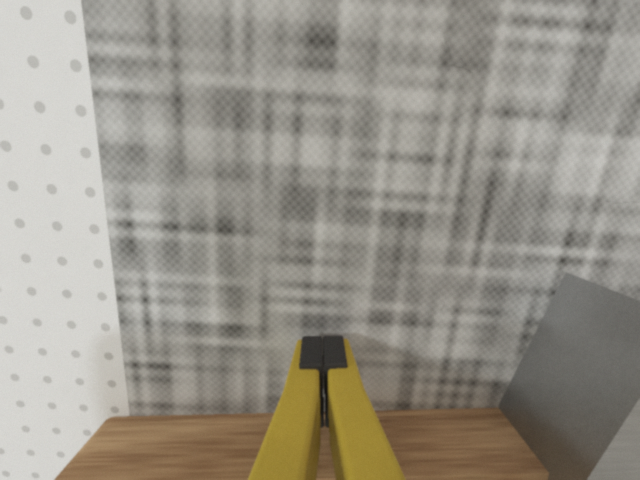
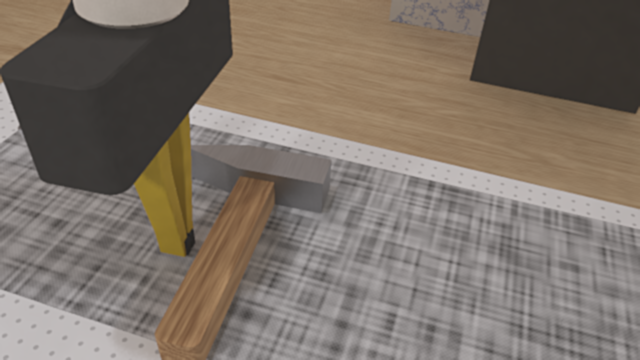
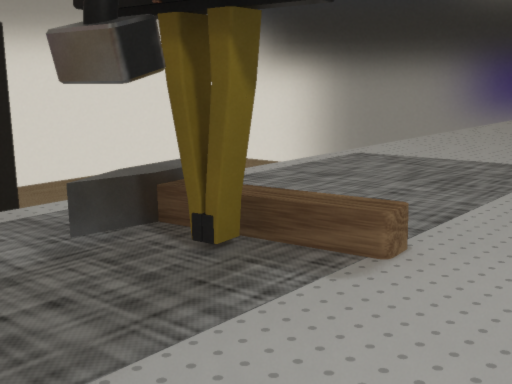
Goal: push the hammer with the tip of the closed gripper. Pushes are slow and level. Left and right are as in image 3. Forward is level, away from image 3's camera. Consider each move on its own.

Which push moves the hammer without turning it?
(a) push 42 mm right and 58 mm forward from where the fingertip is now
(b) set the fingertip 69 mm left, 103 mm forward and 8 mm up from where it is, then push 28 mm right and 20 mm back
(b)
